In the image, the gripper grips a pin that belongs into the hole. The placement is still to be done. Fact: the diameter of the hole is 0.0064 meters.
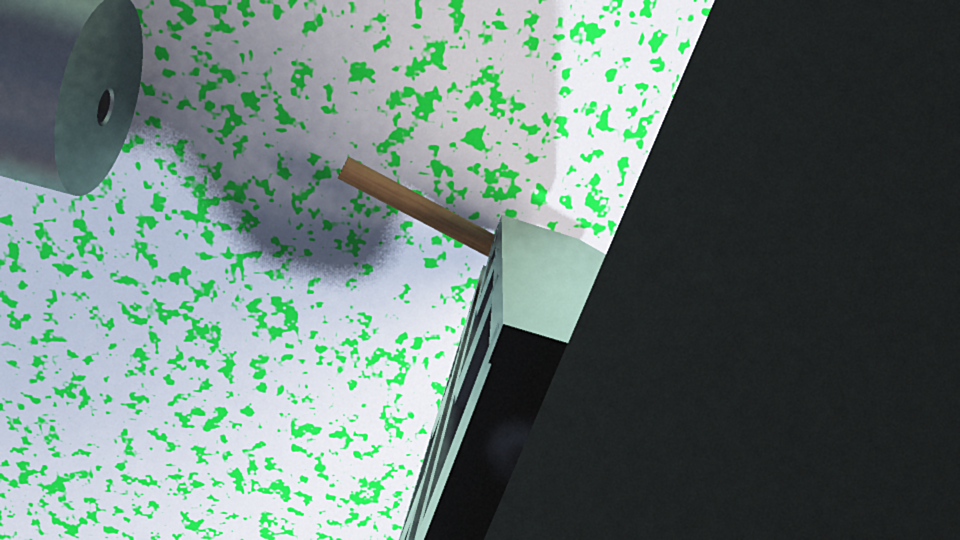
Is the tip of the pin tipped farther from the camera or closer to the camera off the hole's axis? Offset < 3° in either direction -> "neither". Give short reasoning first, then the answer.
If it were straight, the pin would be seen about 88° from end-on
It's seen about 92° from end-on
Its rear end leans 92 - 88 = 4° farther from the camera, so its tip points closer to the camera
=> Closer

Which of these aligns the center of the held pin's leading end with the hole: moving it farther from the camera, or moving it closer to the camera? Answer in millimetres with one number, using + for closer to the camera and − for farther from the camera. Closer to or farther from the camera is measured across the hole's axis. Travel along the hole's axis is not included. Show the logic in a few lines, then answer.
Tip at (343, 167), hole at (105, 107)
Gap along the axis ≈ 44.2 mm
Pushed straight in, it lands at (114, 100)
Its miss has a component of 6.7 px farther from the camera
Scale that way ≈ 1.94 px/mm
Offset = 6.7 / 1.94 = 3.5 mm
=> 3.5

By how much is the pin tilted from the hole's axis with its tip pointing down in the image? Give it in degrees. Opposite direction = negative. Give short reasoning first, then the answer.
Tip at (343, 167)
30 mm back along its center line: (471, 235)
If it were straight, that would be at (483, 208)
The difference has a component of 29.2 px down in the image
At about 4.75 px/mm, that's 29.2 / 4.75 = 6.1 mm
Its rear end leans asin(6.1 / 30) = 12° that way, so its tip points up in the image
=> -12

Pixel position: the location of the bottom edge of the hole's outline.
(101, 123)

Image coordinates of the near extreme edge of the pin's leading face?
(343, 167)

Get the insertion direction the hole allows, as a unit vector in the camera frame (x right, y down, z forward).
[-0.95, -0.26, -0.19]

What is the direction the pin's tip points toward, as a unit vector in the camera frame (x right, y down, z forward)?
[-0.86, -0.44, -0.26]
